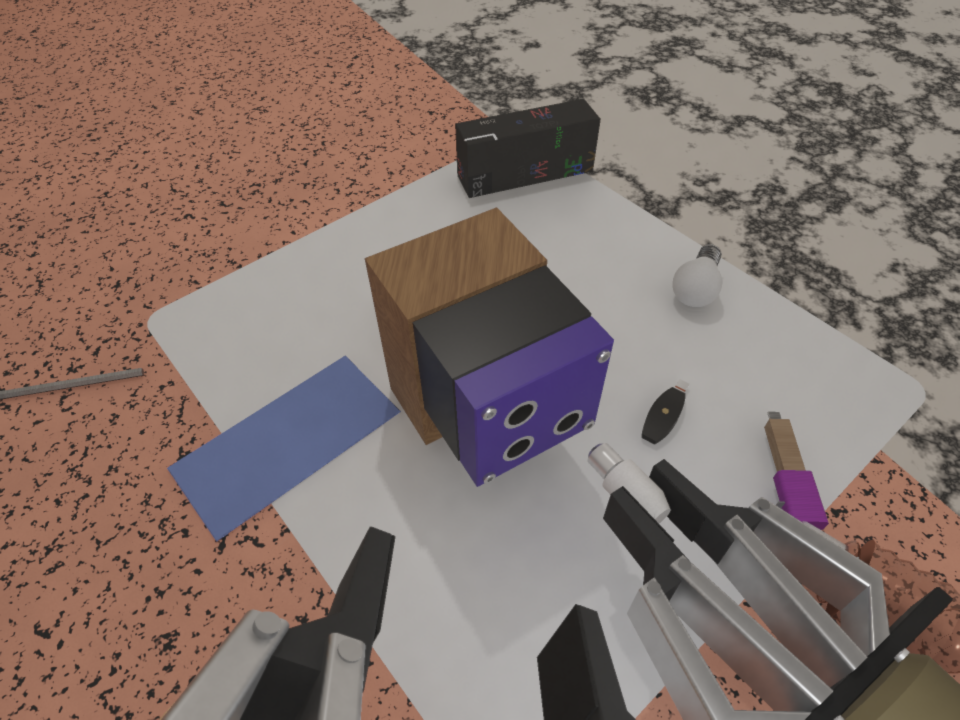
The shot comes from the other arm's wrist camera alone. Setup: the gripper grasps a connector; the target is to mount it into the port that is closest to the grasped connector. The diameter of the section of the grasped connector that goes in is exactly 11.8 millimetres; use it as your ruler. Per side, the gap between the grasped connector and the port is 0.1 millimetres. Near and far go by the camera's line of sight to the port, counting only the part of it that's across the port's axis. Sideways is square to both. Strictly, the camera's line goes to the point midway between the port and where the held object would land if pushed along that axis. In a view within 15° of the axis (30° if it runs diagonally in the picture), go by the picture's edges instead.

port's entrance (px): (568, 422)
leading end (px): (595, 450)
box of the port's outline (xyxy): [556, 412, 579, 431]
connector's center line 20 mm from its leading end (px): (627, 483)
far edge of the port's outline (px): (571, 426)
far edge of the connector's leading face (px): (597, 453)
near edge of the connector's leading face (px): (593, 447)
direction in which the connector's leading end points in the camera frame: [-0.57, -0.62, 0.54]
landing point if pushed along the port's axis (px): (571, 420)
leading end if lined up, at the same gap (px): (591, 452)
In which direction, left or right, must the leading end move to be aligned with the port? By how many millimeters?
2 mm left
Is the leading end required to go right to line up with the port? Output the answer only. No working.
no
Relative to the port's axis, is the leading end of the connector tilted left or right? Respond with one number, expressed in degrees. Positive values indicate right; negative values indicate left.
-4
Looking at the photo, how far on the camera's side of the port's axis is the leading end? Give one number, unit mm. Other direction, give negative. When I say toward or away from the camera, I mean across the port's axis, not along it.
-1
